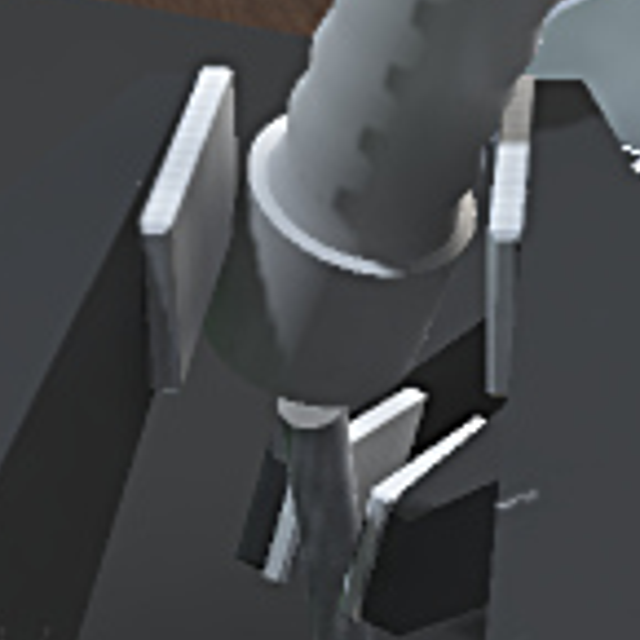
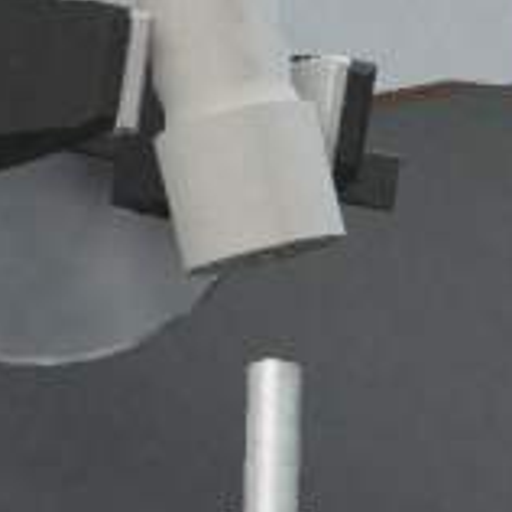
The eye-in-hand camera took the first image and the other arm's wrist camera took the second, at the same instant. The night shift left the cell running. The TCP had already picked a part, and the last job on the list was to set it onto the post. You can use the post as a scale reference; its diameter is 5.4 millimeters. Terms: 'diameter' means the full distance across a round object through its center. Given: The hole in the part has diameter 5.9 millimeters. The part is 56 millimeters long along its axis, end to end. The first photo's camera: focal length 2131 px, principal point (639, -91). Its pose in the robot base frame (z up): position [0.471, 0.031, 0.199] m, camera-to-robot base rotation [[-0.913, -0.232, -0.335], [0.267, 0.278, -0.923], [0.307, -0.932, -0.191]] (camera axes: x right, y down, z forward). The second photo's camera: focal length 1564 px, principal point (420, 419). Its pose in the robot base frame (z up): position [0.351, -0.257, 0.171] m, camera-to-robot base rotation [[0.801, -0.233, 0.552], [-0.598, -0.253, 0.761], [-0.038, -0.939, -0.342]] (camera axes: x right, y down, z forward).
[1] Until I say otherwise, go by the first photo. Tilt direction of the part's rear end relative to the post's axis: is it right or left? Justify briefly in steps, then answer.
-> Leading end at (307, 321)
30 mm back along its center line: (432, 27)
If it were straight, that would be at (272, 55)
The difference has a component of 164.0 px right
At about 14.87 px/mm, that's 164.0 / 14.87 = 11.0 mm
Its rear end leans asin(11.0 / 30) = 22° that way, so its leading end points left
Answer: right
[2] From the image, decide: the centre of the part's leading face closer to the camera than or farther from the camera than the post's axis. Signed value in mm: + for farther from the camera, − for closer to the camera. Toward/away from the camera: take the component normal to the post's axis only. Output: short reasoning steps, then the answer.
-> The first photo: leading end at (307, 321), post at (311, 399)
The second photo: leading end at (266, 257), post at (274, 368)
Let g be the gap along the axis, d the offset away from the first photo's camera, and s the offset to the right in the first photo
s ≈ 0.5 mm
In the first photo it looks 5.8 mm out along the axis: 0.56 g + 0.83 d = 5.8
In the second photo it looks 11.6 mm out along the axis: 0.96 g + 0.25 d + 0.16 s = 11.6
Solving: g = 12.4 mm, d = -1.3 mm
Answer: -1.3
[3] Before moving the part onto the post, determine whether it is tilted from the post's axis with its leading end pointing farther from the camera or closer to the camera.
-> closer
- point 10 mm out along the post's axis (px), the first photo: (301, 326)
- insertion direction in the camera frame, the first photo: [-0.03, 0.72, 0.69]
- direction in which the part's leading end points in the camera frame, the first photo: [-0.37, 0.78, 0.51]
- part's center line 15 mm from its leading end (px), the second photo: (232, 117)
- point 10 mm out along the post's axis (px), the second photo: (277, 276)
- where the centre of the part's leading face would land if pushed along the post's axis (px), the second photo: (263, 370)
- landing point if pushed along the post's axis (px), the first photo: (319, 412)
